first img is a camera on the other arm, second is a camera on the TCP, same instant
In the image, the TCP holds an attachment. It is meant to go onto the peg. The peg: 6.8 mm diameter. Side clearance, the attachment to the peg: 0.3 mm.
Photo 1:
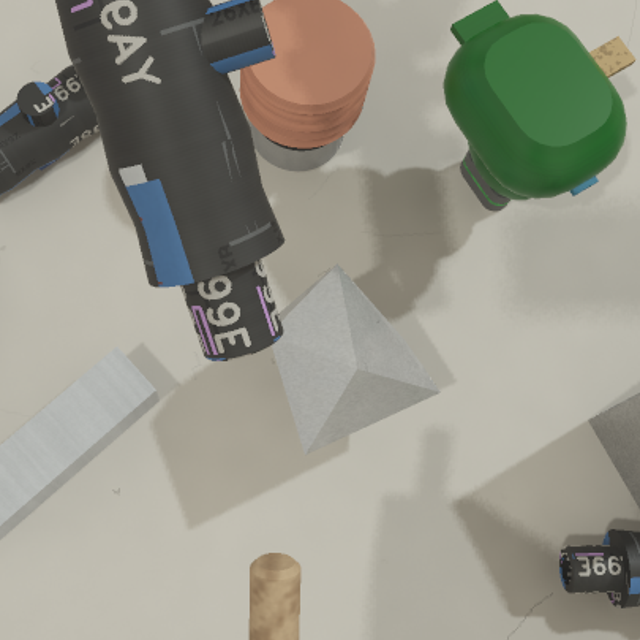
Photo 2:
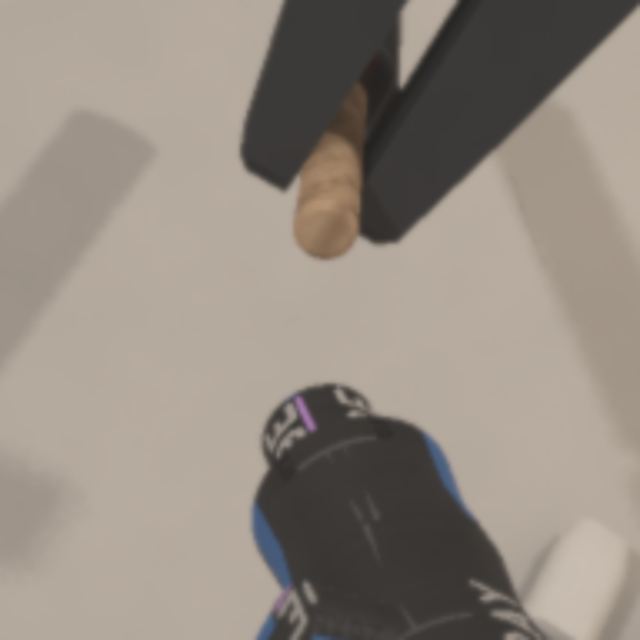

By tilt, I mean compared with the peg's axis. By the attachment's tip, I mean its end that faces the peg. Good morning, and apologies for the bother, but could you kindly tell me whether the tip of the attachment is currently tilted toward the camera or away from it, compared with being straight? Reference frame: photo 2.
Toward

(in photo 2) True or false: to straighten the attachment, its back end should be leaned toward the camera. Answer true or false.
true

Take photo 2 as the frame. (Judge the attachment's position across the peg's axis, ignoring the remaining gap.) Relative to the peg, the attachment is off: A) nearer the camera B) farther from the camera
B

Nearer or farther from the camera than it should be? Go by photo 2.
farther

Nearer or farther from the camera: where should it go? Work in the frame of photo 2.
nearer

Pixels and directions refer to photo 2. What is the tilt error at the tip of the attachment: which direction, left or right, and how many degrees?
Left, 18°

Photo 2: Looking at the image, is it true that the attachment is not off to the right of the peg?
No

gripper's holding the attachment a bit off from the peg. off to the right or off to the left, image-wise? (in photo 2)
to the right

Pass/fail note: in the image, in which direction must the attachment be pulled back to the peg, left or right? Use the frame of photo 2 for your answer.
Left
